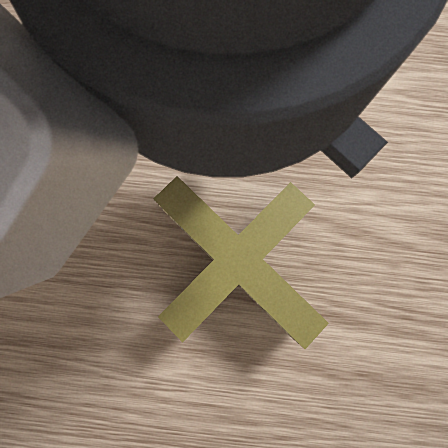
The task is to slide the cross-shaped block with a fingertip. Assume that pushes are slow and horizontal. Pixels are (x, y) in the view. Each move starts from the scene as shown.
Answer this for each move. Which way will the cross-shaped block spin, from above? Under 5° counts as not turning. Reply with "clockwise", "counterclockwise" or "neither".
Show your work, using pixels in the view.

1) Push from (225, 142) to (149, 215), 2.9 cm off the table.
Center of mass: (237, 261)
Looking along the push, its line passes 4.5 cm right of the center of mass.
Pushing on the right turns it counterclockwise.
Answer: counterclockwise

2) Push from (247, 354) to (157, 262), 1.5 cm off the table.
Center of mass: (237, 261)
Looking along the push, its line passes 2.9 cm left of the center of mass.
Pushing on the left turns it clockwise.
Answer: clockwise

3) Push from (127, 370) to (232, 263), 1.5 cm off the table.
Center of mass: (237, 261)
Looking along the push, its line passes 0.1 cm left of the center of mass.
That leaves almost no lever to turn it.
Answer: neither

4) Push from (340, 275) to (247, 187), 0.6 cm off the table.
Center of mass: (237, 261)
Looking along the push, its line passes 3.4 cm right of the center of mass.
Pushing on the right turns it counterclockwise.
Answer: counterclockwise

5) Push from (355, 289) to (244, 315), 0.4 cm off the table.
Center of mass: (237, 261)
Looking along the push, its line passes 2.8 cm left of the center of mass.
Pushing on the left turns it clockwise.
Answer: clockwise
